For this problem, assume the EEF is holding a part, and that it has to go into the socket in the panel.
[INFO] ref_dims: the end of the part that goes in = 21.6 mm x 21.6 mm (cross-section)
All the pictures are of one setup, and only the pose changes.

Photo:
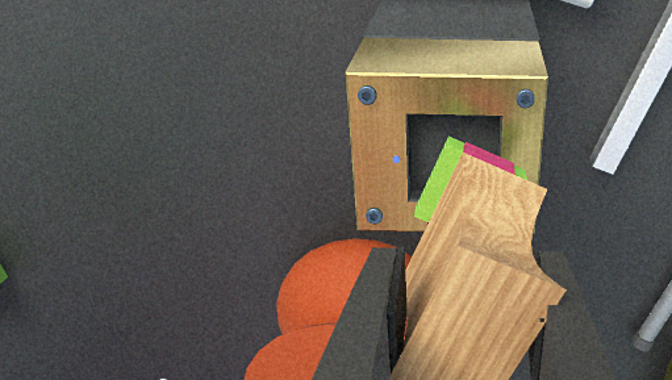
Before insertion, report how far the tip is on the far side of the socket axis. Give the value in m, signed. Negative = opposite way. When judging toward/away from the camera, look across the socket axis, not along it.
+0.0025
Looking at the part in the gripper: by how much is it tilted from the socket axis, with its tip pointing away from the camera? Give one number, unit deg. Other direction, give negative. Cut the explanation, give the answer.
0
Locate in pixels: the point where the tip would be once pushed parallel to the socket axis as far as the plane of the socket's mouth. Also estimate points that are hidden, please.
[470, 169]

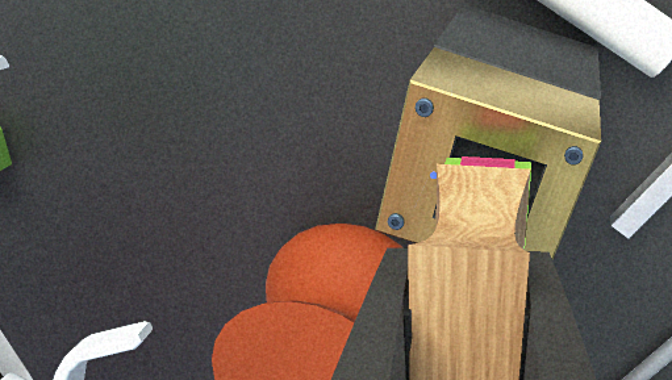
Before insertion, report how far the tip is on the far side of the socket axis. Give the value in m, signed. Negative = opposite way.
-0.0022
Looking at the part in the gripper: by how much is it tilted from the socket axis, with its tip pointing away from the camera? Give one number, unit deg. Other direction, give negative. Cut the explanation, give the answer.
+3
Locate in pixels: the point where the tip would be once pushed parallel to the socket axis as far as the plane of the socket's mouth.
[490, 185]

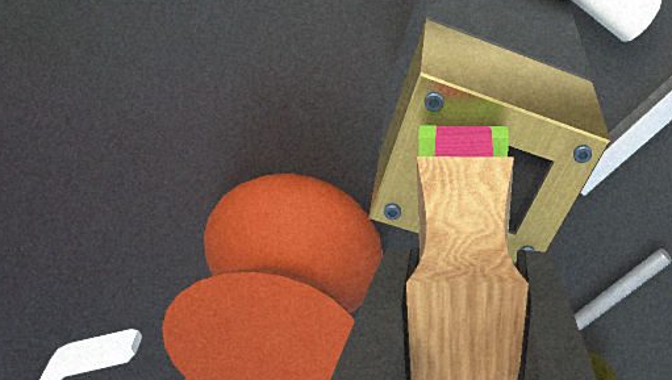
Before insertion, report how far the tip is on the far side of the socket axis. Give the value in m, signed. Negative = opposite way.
-0.0103
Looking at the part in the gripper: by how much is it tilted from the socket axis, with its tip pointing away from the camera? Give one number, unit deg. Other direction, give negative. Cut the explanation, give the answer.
-1
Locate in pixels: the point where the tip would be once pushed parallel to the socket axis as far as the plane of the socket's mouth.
[462, 152]

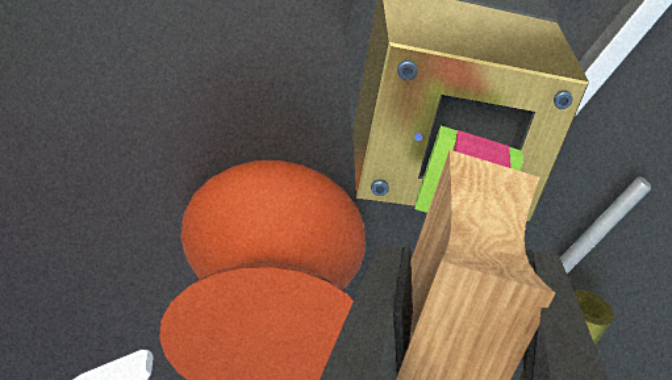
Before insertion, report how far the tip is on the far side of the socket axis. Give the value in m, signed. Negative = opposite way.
+0.0017
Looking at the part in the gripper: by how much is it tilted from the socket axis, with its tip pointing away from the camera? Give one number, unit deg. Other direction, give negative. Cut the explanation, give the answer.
+9
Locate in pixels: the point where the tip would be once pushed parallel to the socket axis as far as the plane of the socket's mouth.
[465, 154]

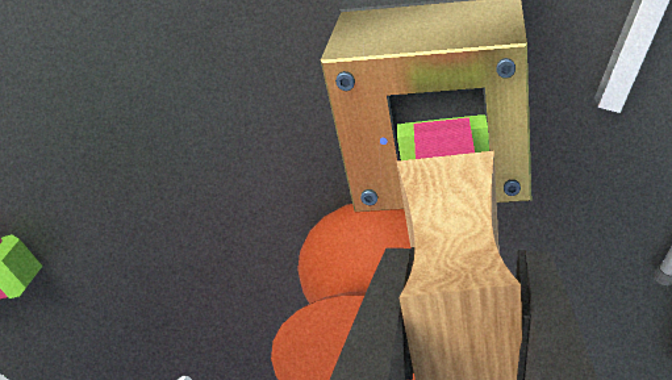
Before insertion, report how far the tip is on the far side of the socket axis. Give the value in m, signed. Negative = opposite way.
-0.0019
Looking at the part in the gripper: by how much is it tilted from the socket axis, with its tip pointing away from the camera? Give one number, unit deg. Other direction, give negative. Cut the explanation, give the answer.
-3
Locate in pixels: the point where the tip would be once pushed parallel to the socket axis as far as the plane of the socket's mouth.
[445, 130]

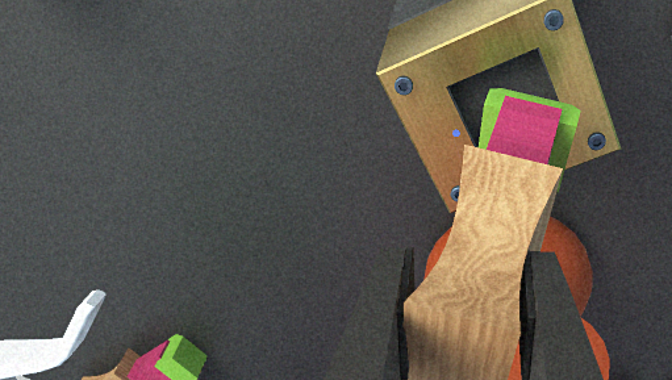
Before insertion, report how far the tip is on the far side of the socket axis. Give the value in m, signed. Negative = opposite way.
-0.0021
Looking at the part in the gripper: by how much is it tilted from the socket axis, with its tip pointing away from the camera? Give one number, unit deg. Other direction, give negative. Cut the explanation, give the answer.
-14
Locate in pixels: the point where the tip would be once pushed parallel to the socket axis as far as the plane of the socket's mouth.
[528, 100]

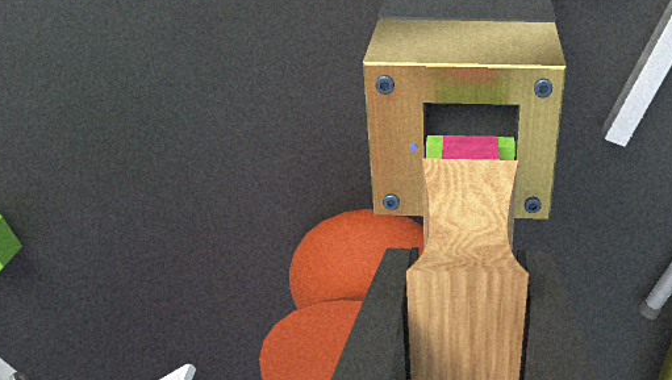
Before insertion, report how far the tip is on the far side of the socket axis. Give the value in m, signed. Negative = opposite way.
0.0000
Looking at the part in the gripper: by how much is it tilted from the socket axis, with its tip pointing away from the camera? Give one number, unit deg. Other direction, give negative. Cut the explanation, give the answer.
0
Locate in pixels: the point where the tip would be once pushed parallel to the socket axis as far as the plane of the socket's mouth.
[470, 148]

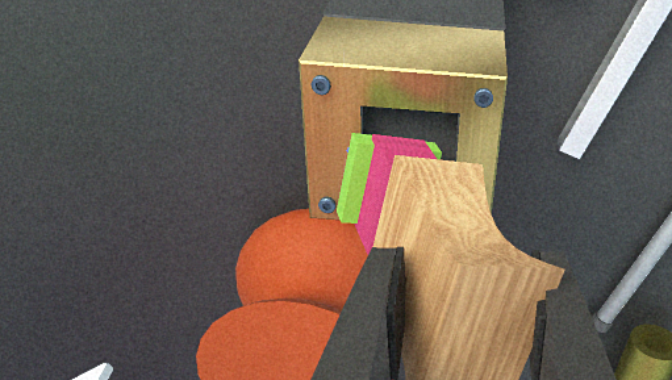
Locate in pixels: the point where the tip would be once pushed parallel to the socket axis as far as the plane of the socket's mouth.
[384, 153]
